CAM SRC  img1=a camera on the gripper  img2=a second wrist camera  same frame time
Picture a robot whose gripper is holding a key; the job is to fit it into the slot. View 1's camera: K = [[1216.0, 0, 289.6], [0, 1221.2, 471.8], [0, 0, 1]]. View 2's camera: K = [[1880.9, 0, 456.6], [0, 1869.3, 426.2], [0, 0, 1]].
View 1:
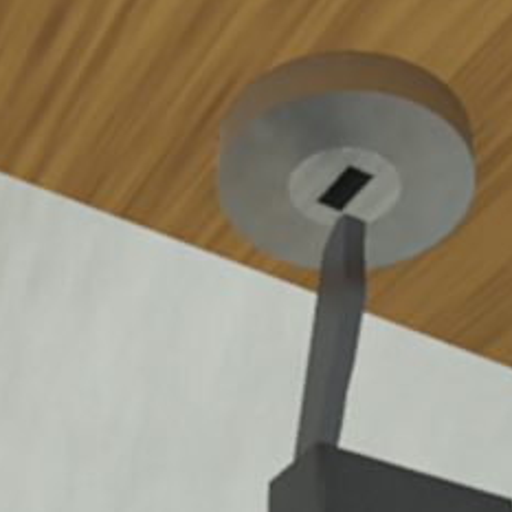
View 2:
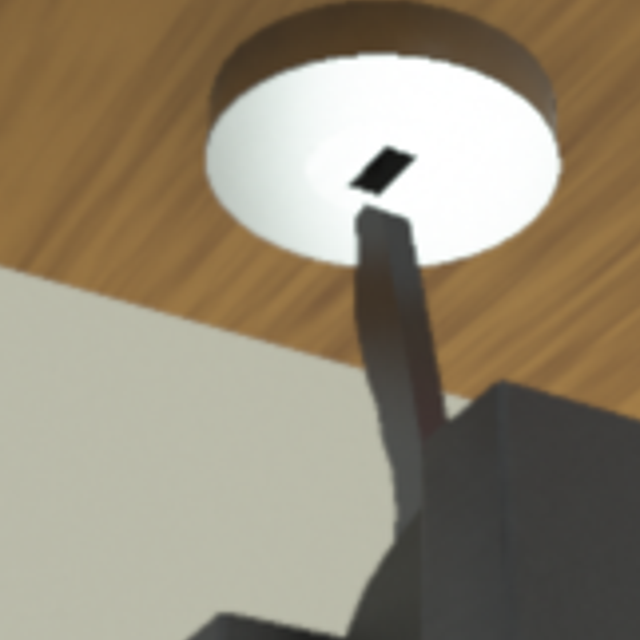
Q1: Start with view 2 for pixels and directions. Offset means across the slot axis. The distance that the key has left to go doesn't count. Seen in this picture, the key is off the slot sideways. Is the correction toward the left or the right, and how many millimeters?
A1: Toward the right, 1 mm

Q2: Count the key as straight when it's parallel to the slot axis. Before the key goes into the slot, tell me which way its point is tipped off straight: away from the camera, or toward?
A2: Away

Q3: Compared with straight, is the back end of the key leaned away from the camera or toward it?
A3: Toward the camera

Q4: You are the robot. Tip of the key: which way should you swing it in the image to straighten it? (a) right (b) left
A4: a
